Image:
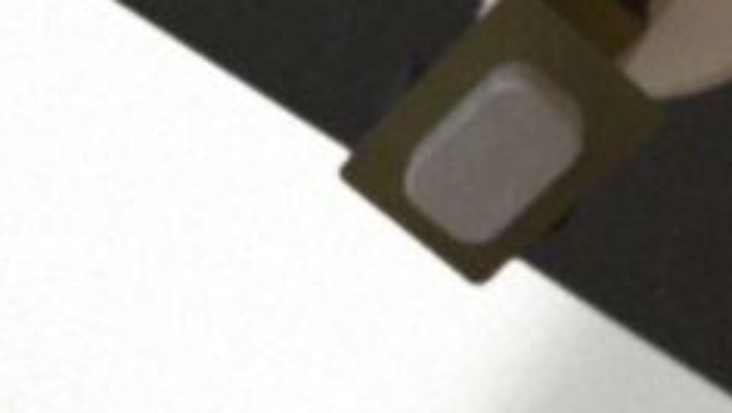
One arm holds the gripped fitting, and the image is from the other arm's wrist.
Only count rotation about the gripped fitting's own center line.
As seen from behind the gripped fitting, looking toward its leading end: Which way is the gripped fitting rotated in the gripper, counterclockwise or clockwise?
Counterclockwise
